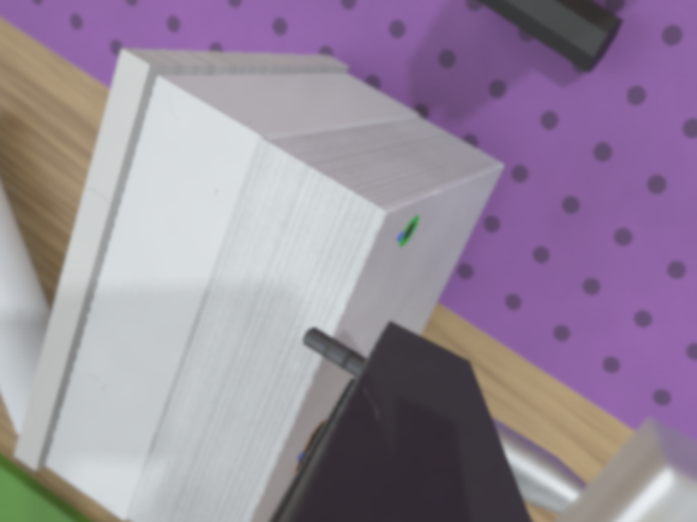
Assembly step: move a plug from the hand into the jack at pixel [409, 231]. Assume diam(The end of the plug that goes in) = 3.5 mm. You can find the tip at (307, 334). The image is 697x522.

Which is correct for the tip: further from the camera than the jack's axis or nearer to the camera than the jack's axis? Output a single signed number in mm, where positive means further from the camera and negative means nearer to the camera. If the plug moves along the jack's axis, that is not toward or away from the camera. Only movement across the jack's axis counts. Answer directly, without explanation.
-27.5
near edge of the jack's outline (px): (407, 229)
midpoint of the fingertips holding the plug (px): (406, 373)
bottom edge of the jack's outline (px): (403, 239)
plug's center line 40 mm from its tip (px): (521, 466)
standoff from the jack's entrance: 1.9 mm
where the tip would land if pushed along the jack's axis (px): (297, 328)
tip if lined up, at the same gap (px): (417, 235)
